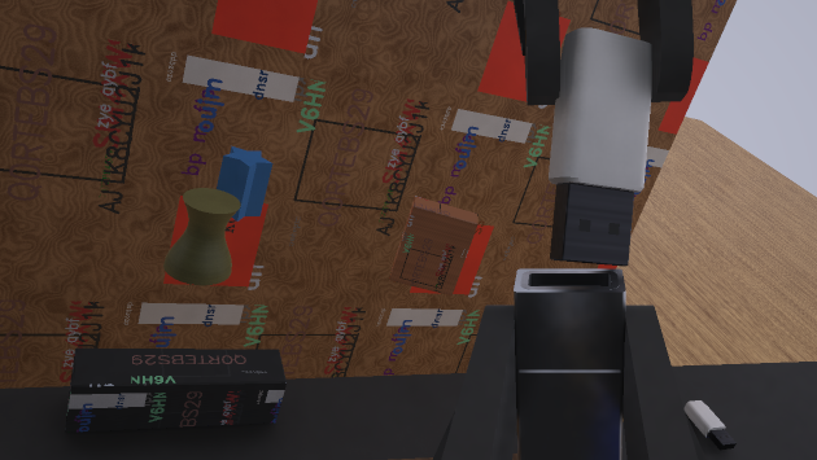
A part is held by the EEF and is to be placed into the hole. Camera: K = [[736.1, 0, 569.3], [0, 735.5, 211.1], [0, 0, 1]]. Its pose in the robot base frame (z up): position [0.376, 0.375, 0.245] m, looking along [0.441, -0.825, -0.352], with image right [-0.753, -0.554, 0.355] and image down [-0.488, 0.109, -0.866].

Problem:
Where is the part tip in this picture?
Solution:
[589, 263]
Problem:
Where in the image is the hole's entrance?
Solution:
[569, 280]
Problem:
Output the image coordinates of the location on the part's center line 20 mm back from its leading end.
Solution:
[600, 137]
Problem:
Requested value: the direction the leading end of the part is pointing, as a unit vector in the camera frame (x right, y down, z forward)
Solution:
[-0.09, 0.99, -0.06]
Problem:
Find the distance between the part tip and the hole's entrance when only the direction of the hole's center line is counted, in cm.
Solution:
0.20
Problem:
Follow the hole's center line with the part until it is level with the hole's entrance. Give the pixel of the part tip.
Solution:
[589, 275]
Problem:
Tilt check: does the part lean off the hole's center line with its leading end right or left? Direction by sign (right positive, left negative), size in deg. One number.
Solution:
-5
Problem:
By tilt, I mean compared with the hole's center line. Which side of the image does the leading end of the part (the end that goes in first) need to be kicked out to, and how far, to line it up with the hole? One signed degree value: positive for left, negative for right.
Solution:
-5°
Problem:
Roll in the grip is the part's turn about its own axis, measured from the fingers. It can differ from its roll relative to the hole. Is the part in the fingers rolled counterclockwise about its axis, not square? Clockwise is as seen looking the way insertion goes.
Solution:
yes
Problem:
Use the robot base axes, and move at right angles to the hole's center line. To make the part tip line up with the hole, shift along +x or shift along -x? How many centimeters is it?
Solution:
0.12 cm +x
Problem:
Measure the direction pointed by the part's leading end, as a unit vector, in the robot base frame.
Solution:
[-0.44, 0.21, -0.87]
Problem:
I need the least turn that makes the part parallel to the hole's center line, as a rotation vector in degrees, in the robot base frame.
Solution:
[-18, -7, 8]
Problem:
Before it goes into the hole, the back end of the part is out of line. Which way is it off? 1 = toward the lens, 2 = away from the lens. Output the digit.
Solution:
2
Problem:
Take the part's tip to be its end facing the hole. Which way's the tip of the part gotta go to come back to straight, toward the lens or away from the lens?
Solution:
Away
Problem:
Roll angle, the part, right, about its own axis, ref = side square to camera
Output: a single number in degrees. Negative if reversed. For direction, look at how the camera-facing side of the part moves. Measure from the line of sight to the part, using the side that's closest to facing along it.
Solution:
30
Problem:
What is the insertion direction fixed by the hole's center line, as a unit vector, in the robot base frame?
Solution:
[-0.34, -0.14, -0.93]
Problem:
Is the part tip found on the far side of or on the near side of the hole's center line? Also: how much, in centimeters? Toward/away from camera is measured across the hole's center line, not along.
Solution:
0.20 cm to the far side
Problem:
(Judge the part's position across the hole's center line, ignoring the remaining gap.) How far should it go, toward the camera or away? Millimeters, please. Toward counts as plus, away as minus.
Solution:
+2.0 mm
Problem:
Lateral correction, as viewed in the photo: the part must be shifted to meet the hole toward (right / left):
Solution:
Left
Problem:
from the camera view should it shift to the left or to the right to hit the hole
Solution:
to the left
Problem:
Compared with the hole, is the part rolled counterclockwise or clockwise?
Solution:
counterclockwise
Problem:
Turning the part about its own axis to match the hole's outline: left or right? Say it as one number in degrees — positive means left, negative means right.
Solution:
28
